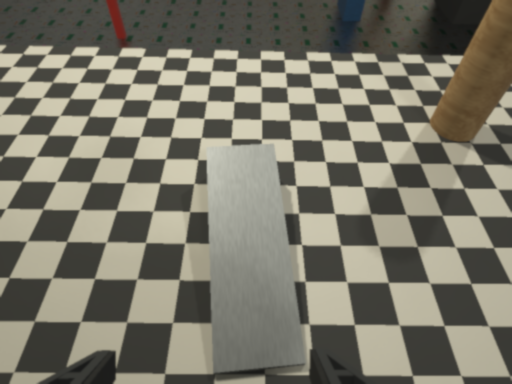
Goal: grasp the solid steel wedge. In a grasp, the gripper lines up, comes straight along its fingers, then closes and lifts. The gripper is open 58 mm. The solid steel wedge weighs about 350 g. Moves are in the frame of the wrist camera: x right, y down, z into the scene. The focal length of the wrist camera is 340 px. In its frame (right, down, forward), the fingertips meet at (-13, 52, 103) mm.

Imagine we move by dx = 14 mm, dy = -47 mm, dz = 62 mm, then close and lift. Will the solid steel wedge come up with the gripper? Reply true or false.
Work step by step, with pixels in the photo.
Open fingertips: (197, 201) and (317, 201)
Their height above the table: 13 mm
Way in: clear.
The fingers overlap it by 7 mm from their tips.
Width at the pads: 34 mm
Once gripped, the pads press on it head-on.
Weight: about 350 g
Center of mass: (246, 221)
The pads can hold that.
Answer: true
